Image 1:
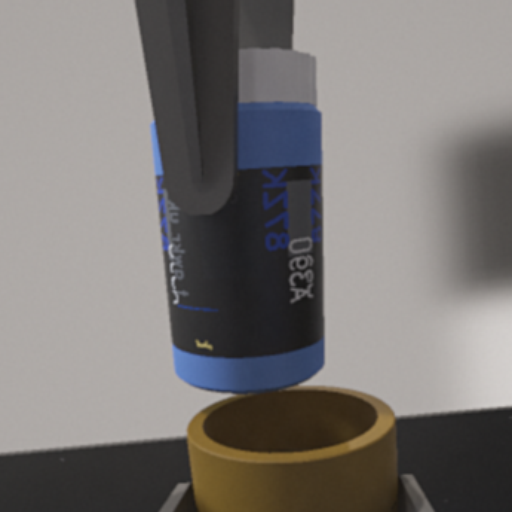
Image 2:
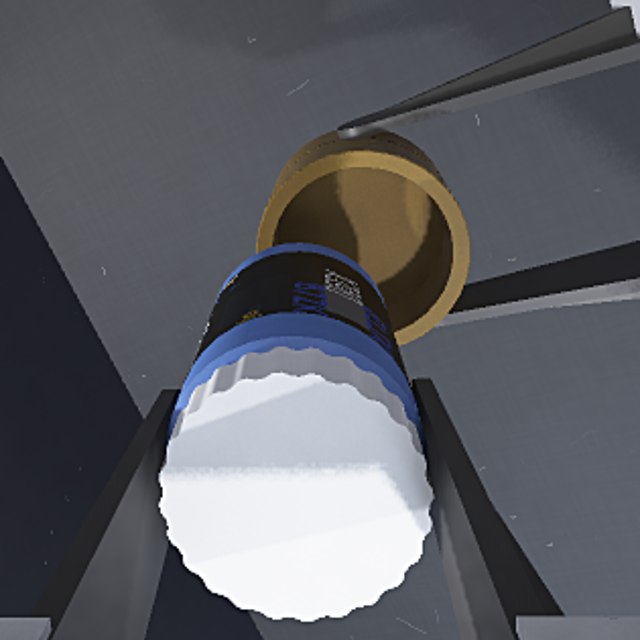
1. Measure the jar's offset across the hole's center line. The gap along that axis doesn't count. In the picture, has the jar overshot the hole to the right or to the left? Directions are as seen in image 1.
It has overshot to the left.
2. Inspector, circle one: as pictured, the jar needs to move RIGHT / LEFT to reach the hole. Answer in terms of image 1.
Right
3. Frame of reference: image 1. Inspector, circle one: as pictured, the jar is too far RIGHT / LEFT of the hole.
Left
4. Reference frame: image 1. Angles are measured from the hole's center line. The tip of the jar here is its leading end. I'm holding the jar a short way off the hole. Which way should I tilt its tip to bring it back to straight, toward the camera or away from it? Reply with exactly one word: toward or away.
toward
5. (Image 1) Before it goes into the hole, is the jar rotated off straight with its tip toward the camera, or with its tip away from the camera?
It's rotated with its tip away from the camera.
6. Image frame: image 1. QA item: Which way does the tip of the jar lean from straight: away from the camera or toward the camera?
The tip leans 4° away from the camera.
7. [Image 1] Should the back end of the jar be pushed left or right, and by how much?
Left, 2°
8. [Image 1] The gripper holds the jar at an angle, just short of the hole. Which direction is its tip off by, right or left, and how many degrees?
Left, 2 degrees
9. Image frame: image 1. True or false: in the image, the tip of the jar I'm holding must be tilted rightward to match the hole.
True
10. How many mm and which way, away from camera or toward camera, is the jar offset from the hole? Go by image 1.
23 mm away from the camera.
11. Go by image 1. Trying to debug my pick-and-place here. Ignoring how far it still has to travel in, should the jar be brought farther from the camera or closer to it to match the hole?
Closer
